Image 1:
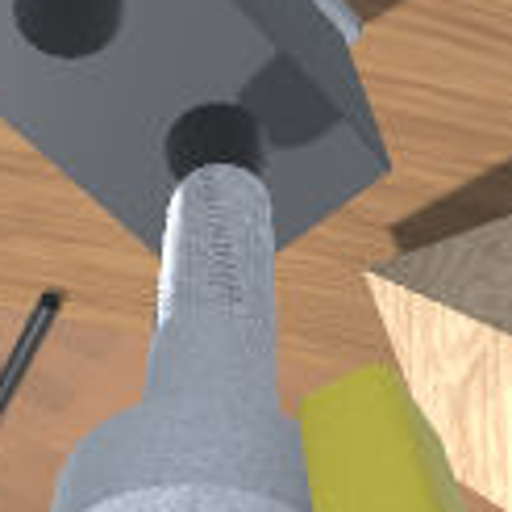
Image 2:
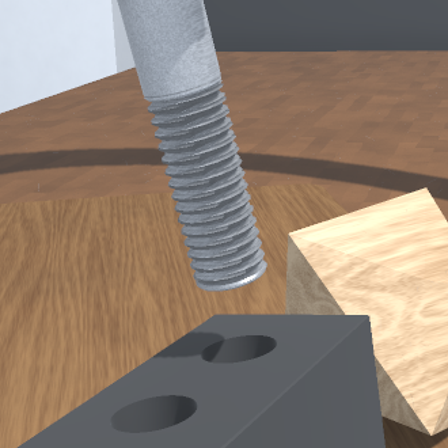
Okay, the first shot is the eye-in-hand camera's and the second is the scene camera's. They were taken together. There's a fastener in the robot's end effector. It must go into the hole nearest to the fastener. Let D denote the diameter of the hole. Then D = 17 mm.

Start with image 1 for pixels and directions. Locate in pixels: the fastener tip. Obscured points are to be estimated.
[221, 209]

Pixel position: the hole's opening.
[216, 149]

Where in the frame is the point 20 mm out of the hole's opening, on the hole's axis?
[224, 216]

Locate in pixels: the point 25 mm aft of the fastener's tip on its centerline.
[216, 294]

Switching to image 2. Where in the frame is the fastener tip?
[231, 276]

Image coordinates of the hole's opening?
[238, 348]

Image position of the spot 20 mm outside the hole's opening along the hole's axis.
[223, 260]

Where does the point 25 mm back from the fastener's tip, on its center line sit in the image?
[202, 163]

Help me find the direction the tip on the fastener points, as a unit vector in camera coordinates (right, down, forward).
[0.24, 0.87, 0.44]

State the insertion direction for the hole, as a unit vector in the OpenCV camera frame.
[0.17, 0.93, 0.34]

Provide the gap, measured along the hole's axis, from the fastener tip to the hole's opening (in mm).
16

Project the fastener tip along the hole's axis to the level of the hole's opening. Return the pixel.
[243, 347]

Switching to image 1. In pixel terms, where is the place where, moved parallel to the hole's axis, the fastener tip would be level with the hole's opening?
[215, 155]

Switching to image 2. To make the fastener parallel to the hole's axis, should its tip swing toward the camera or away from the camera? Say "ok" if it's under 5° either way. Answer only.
Toward

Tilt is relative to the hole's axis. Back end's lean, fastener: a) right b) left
b

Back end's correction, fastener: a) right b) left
a

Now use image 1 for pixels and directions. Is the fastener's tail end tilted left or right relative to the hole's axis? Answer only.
Left

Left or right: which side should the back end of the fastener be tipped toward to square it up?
Right
